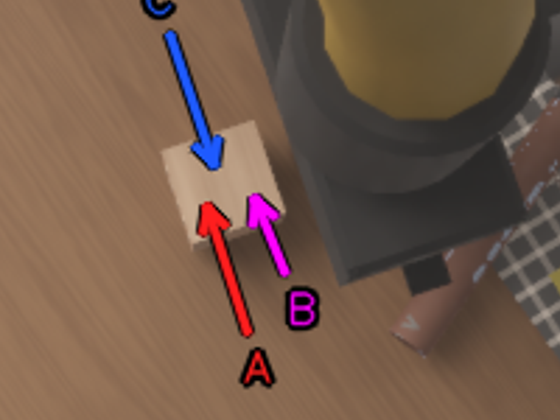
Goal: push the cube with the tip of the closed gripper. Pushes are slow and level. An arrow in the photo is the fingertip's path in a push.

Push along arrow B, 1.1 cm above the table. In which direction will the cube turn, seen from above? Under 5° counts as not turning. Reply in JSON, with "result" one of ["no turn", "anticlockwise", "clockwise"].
{"result": "anticlockwise"}
